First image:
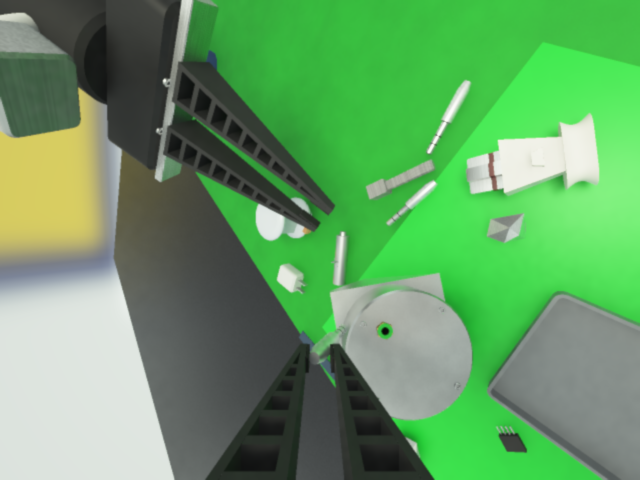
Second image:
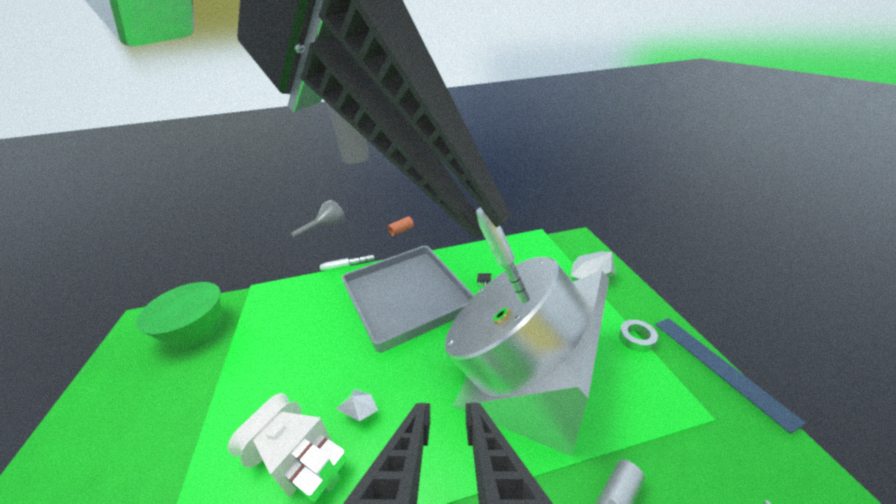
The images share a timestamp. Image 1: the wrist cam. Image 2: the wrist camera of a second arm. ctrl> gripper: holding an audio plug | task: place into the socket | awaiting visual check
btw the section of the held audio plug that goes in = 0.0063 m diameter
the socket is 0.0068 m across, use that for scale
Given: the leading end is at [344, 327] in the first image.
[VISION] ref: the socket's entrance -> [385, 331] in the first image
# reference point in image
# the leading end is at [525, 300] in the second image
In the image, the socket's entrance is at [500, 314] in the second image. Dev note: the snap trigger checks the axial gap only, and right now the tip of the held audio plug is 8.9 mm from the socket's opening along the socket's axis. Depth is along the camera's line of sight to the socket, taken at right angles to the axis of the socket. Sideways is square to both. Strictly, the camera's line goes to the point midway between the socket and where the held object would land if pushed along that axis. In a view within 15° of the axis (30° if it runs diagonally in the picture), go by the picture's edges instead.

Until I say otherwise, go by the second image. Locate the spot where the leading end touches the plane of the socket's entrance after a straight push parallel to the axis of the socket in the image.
[534, 311]

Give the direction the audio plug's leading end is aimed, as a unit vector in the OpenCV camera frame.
[0.44, 0.78, 0.44]

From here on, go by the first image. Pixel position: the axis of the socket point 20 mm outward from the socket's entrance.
[392, 339]

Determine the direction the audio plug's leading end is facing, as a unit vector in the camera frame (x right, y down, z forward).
[0.35, 0.08, 0.93]

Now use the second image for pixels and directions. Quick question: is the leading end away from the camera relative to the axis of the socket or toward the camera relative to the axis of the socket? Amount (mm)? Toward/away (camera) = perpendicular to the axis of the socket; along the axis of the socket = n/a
30 mm toward

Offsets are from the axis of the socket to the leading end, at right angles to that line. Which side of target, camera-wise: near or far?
Near.

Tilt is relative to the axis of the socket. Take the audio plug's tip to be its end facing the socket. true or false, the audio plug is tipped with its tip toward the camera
false

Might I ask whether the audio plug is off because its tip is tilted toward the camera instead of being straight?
No

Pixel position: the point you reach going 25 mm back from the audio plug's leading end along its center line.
[509, 267]

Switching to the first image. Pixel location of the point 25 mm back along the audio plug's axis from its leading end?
[334, 337]

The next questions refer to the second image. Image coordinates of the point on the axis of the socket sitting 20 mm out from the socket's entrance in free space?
[481, 292]

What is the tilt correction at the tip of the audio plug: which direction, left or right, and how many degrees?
Right, 12°

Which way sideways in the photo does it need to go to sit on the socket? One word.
left

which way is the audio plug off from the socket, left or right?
right

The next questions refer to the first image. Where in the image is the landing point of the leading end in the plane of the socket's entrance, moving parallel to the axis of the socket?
[343, 324]

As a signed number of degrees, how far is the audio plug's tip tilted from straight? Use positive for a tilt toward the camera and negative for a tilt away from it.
-12°
